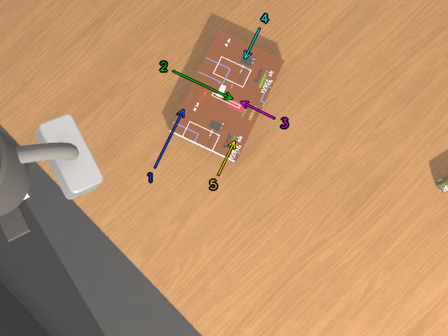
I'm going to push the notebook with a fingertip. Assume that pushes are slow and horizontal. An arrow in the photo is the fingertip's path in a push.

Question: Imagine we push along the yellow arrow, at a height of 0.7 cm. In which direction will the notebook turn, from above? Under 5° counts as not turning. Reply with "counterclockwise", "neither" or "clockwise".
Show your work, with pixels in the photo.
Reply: The push goes from (218, 174) to (234, 141).
In the photo, it goes mostly up.
The center of mass is at (227, 96).
The push's line passes right of the center of mass.
Pushing up, right of the center of mass, turns it counterclockwise.
Answer: counterclockwise
